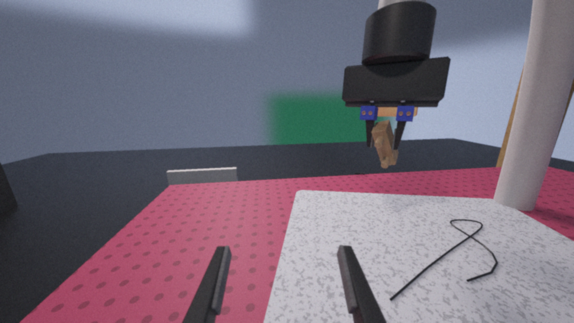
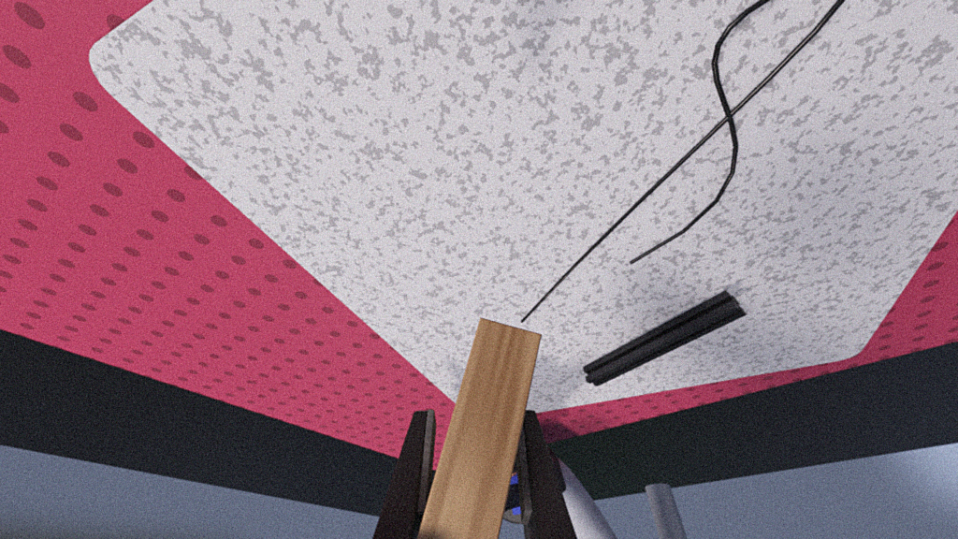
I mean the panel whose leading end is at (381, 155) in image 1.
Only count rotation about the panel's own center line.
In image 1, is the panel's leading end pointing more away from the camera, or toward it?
Toward
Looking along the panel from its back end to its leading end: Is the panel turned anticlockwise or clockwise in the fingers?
Clockwise
